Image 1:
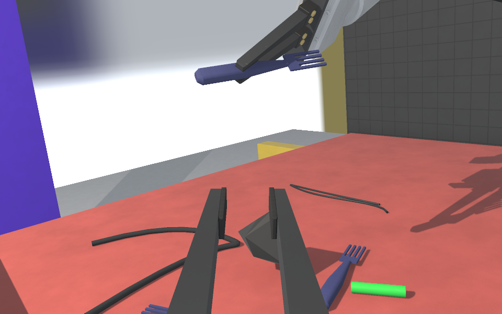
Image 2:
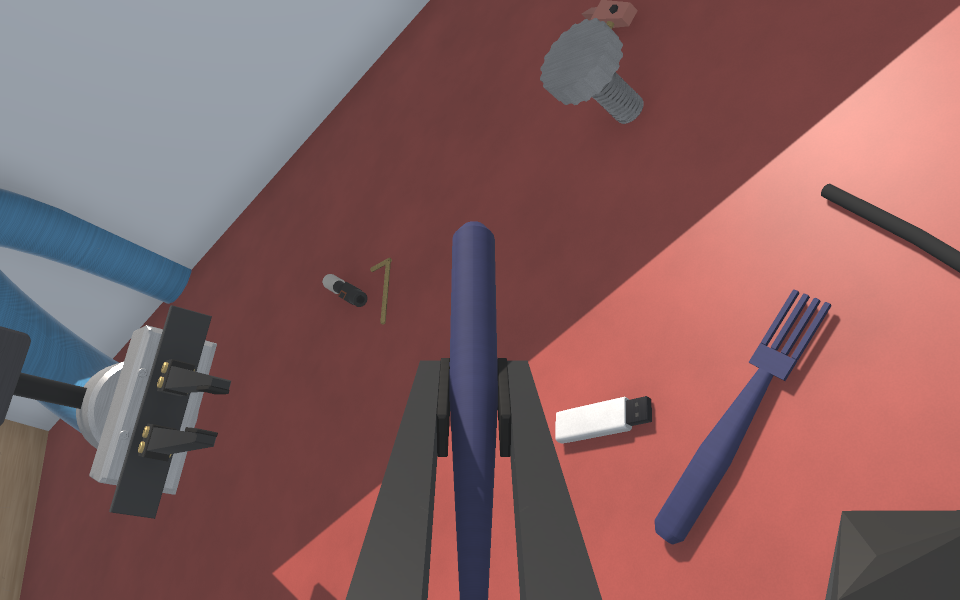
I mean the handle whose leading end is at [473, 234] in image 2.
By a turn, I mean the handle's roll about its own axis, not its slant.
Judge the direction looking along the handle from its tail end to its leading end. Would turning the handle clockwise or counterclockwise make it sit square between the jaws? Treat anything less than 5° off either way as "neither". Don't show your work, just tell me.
neither
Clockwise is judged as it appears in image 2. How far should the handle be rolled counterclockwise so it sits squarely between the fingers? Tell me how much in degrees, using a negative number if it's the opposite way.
-1
